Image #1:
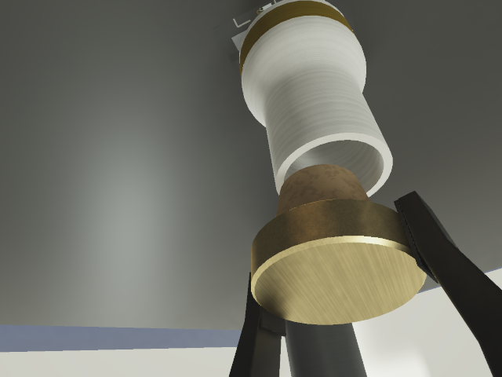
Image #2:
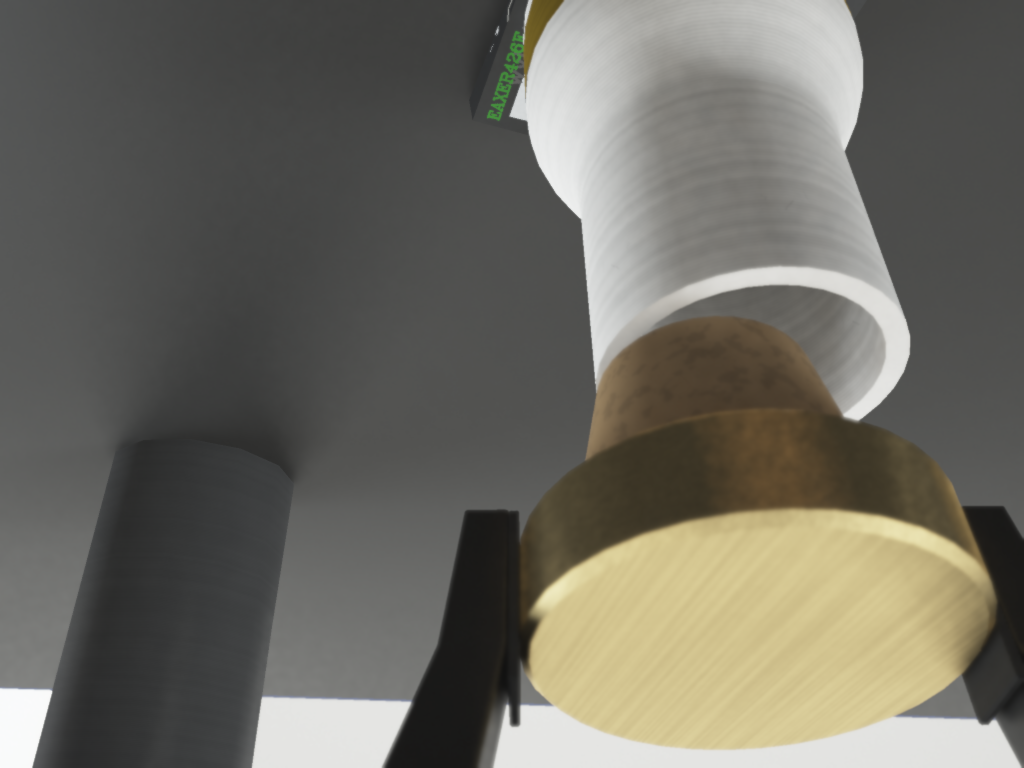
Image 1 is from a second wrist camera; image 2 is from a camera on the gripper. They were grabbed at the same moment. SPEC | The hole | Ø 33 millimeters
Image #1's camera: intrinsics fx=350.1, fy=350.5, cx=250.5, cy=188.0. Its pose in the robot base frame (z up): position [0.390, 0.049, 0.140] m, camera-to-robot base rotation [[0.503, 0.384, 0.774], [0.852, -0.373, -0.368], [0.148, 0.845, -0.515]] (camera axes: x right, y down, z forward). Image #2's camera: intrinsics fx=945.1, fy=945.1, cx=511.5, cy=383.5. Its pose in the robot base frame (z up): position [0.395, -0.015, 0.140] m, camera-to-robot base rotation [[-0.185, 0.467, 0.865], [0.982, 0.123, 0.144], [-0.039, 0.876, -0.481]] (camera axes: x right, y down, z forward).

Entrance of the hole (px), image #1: (333, 177)
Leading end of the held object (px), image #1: (319, 193)
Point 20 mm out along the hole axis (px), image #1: (349, 227)
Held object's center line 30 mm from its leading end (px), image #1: (333, 273)
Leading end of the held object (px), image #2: (703, 395)
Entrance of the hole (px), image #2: (749, 376)
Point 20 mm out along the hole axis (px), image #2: (779, 515)
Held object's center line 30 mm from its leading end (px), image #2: (743, 611)
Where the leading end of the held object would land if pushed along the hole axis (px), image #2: (699, 375)
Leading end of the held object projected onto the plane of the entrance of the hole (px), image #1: (317, 186)
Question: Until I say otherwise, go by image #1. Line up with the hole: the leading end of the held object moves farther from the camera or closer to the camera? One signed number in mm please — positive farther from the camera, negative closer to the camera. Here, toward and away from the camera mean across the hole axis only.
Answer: -2
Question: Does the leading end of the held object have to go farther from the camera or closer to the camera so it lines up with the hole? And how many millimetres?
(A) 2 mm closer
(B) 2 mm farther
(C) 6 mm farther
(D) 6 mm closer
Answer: A
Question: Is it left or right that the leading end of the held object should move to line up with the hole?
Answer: Right
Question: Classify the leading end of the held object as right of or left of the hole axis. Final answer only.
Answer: Left
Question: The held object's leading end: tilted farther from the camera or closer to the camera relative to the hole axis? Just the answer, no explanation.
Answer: Farther
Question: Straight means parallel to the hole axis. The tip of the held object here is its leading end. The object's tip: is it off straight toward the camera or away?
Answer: Away, by 5.2°.
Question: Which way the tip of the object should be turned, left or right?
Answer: It should be turned to the left.
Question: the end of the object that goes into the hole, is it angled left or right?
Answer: right
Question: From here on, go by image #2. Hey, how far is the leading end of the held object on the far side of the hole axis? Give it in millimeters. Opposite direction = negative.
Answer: -2
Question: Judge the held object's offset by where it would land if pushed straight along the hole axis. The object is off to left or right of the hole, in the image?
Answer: Left
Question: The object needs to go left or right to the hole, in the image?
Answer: Right
